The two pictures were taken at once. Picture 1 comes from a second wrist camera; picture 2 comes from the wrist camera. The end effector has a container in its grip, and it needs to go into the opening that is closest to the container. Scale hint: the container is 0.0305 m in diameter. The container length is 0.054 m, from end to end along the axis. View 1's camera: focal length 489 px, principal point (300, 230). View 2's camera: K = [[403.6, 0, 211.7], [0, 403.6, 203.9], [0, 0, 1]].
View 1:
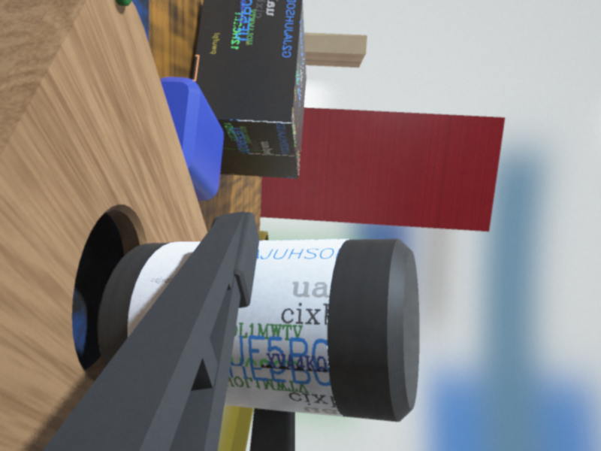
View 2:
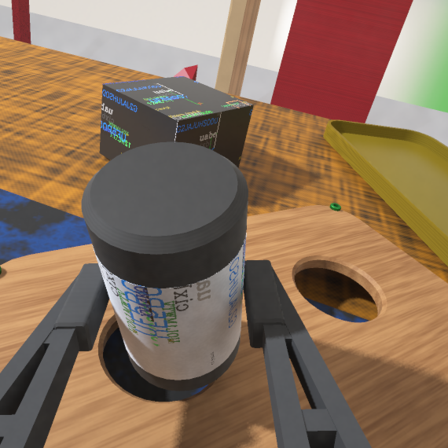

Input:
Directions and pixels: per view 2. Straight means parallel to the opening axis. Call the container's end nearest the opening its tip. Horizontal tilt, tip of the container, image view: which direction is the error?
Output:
Right
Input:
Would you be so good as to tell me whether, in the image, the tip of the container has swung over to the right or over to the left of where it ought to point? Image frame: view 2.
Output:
It has swung 10° over to the right.
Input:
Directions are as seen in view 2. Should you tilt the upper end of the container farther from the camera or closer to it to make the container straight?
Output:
farther
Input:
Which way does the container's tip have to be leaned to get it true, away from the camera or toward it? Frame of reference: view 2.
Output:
Toward
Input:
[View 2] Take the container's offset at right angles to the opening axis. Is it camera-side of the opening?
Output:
Yes.
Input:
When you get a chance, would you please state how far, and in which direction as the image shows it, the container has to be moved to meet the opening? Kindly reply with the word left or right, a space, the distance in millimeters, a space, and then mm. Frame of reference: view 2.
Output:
left 5 mm
